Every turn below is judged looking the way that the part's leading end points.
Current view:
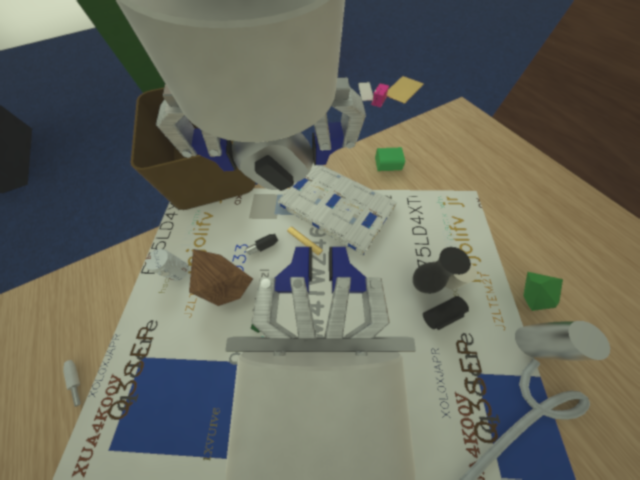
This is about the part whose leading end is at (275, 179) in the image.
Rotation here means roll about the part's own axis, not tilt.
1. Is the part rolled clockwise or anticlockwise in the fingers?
Clockwise

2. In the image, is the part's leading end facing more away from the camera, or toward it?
Toward
